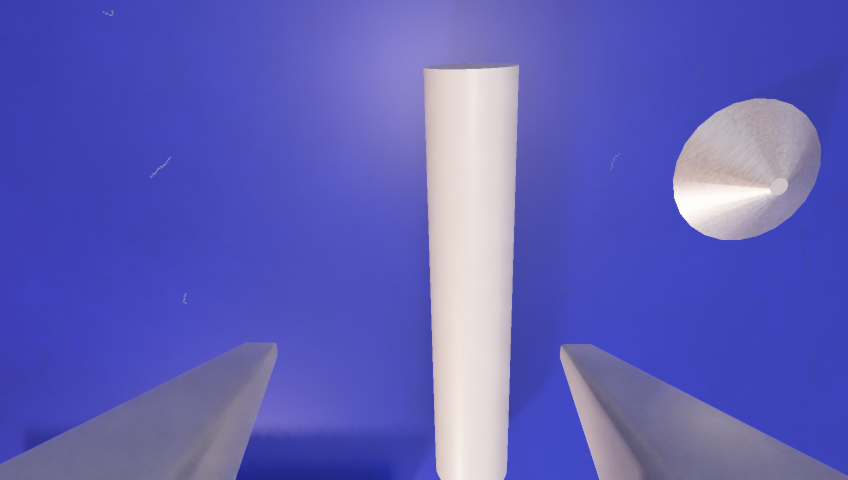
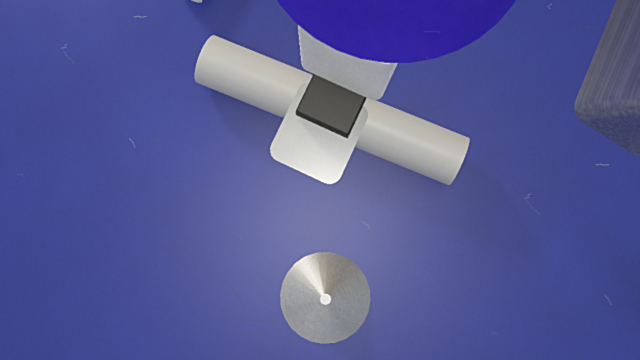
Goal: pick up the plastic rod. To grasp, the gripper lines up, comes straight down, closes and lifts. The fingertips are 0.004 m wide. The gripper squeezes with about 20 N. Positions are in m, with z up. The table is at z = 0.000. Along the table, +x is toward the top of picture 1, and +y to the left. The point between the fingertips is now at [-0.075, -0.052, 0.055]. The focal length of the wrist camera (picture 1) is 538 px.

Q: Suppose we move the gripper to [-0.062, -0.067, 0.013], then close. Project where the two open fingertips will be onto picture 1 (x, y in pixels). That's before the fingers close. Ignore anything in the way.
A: [361, 229] and [580, 231]

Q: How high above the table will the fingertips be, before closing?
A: 0.013 m

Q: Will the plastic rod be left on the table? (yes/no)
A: no

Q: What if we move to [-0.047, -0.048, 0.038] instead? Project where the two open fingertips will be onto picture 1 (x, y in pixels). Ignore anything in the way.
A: [264, 205] and [533, 207]

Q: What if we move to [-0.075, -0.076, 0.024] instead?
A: [390, 285] and [616, 287]
